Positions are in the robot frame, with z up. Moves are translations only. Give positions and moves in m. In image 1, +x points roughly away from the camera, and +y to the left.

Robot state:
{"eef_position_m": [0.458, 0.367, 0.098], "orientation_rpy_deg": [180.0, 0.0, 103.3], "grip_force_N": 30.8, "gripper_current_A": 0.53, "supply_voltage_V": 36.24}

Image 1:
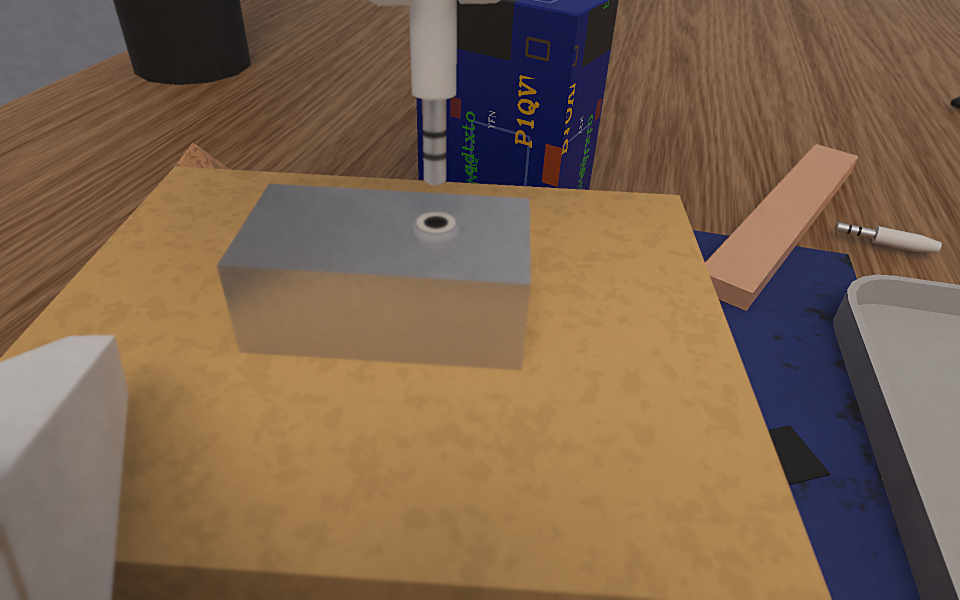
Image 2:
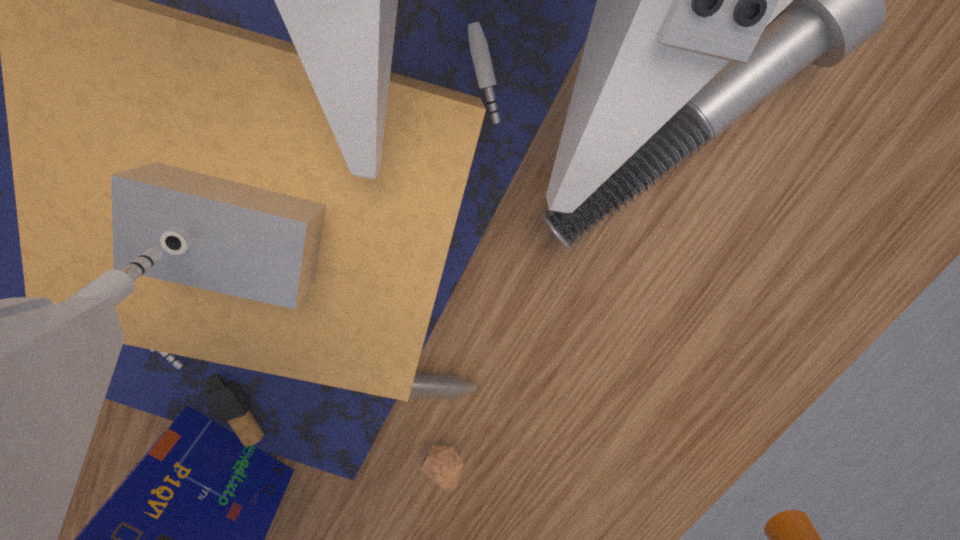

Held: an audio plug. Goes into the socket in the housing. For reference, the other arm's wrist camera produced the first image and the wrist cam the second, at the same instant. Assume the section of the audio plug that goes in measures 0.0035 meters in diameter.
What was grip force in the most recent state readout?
30.8 N

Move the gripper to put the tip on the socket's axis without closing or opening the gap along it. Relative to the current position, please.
[0.000, 0.000, 0.000]

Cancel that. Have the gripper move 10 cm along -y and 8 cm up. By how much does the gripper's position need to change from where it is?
[0.000, -0.100, 0.080]
